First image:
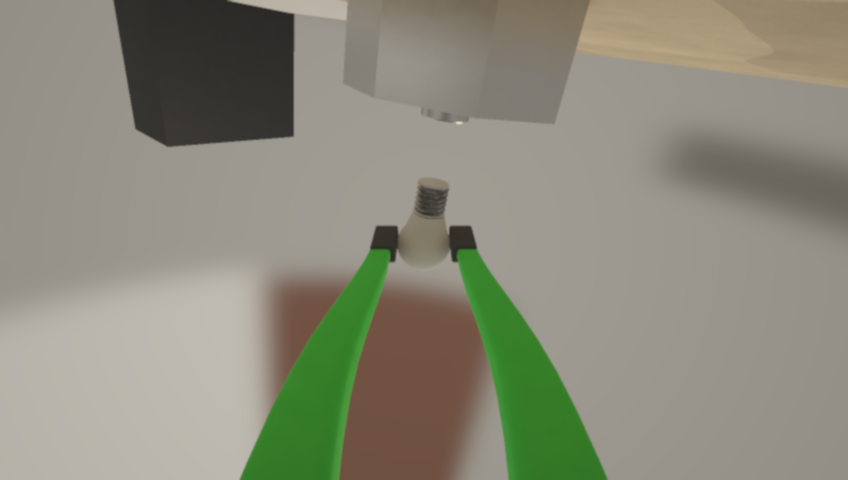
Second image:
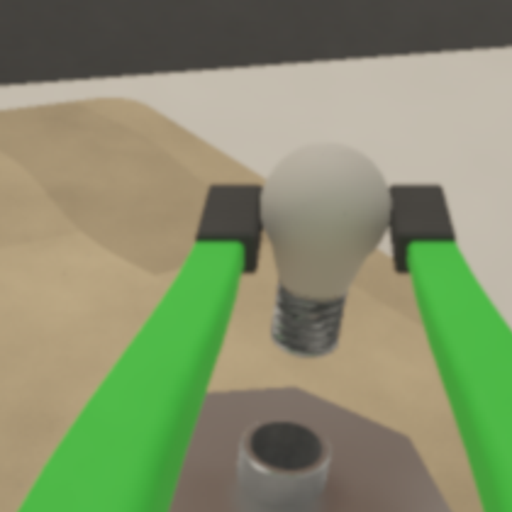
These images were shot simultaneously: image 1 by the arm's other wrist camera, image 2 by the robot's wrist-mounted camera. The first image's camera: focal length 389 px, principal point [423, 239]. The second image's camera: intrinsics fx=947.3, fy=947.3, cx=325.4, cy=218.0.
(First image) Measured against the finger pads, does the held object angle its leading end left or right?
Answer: right

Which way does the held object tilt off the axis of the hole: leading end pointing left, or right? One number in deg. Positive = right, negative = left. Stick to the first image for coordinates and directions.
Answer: 0

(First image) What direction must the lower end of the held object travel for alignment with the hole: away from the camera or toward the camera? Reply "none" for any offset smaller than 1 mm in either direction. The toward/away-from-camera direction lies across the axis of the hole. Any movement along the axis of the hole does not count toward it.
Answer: none

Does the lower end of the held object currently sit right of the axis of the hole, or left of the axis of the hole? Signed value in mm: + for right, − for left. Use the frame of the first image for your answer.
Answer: 0.0
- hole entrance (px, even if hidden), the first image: [444, 118]
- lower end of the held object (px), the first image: [433, 182]
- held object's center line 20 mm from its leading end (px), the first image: [425, 232]
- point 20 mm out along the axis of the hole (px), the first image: [435, 175]
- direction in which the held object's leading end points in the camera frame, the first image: [0.15, -0.89, -0.43]
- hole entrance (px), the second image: [286, 445]
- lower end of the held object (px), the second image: [303, 339]
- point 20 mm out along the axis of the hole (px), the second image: [301, 352]
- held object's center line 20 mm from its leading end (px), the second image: [321, 235]
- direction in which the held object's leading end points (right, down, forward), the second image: [-0.15, 0.89, 0.43]
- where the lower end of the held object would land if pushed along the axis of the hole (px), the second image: [286, 445]
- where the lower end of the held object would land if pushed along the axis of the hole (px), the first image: [444, 118]

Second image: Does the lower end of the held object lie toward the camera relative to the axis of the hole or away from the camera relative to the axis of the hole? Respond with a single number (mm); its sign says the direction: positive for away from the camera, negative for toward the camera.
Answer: 0.0
